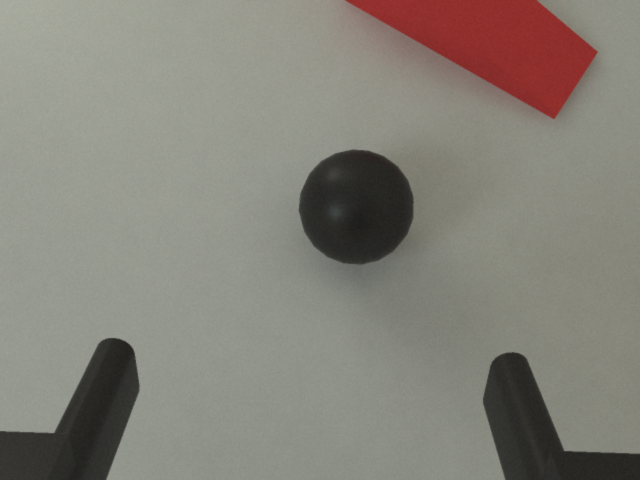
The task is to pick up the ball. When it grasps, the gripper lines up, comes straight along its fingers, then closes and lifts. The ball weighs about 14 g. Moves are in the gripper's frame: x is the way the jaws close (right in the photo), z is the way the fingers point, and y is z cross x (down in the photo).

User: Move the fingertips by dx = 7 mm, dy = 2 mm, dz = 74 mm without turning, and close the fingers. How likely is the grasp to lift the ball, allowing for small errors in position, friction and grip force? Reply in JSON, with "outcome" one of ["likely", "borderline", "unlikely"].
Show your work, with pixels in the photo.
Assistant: Open fingertips: (225, 208) and (453, 216)
Their height above the table: 19 mm
Way in: clear.
The fingers overlap it by 15 mm from their tips.
Width at the pads: 33 mm
Once gripped, the pads press on it about 20° from head-on.
Weight: about 14 g
Center of mass: (356, 207)
The pads can hold that.
Answer: {"outcome": "likely"}
